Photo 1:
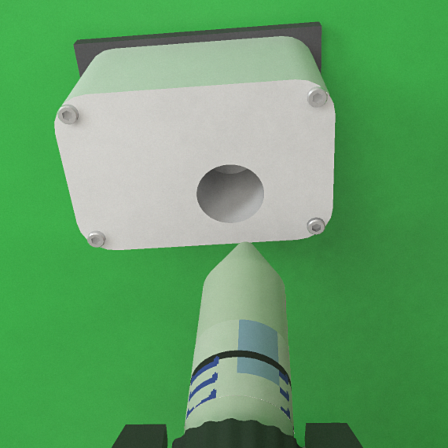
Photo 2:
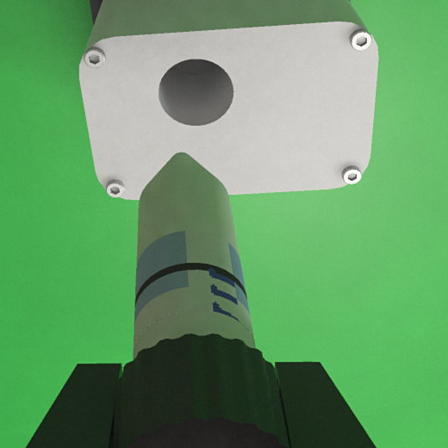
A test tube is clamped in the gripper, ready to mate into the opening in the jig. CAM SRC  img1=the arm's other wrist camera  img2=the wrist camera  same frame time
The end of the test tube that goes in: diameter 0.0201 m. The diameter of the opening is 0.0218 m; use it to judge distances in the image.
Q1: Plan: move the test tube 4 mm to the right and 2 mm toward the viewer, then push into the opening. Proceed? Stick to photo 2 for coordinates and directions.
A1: No. Tilt the test tube's tail end 3° to the left, pivoting on its tip. Then make that move, and slide it straight in.
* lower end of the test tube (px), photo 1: [245, 249]
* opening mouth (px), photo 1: [230, 194]
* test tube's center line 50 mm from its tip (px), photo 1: [240, 398]
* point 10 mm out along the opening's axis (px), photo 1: [230, 211]
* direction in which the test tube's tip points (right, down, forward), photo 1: [0.06, -0.51, 0.86]
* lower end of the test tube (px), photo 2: [181, 160]
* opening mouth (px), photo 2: [196, 93]
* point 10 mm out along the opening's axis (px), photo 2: [196, 110]
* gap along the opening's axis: 33 mm
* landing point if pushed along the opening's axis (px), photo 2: [182, 98]
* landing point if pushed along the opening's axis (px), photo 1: [242, 189]

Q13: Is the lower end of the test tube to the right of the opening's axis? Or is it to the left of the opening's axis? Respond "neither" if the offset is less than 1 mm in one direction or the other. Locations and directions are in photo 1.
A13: right

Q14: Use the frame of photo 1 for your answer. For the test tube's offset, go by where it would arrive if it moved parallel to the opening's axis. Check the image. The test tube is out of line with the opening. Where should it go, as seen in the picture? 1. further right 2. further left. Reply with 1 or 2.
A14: 2
